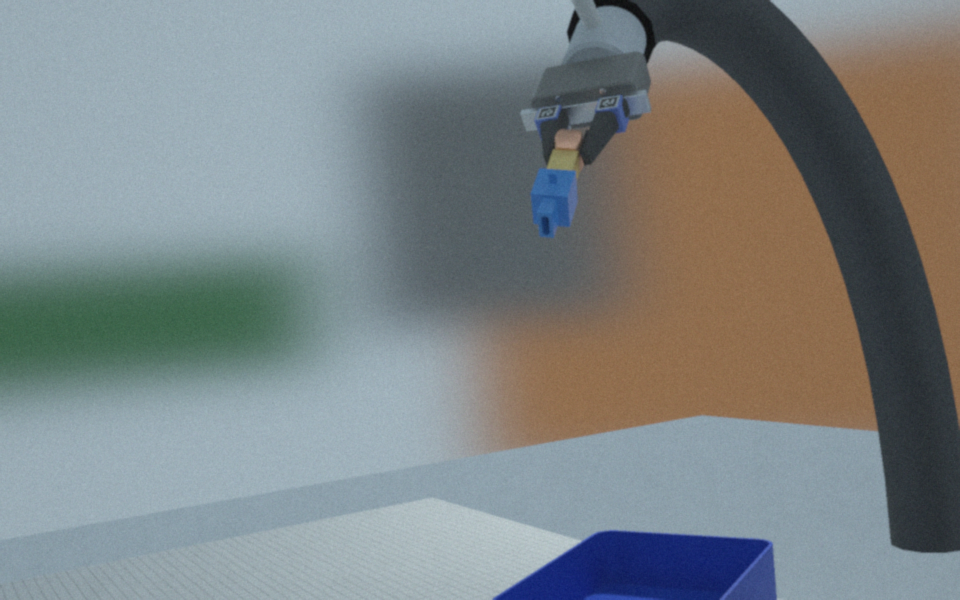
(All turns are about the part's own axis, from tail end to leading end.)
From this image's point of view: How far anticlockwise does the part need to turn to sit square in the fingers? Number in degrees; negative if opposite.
14.1
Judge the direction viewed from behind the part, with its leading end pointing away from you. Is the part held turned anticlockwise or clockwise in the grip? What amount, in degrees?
Anticlockwise, 14.1°
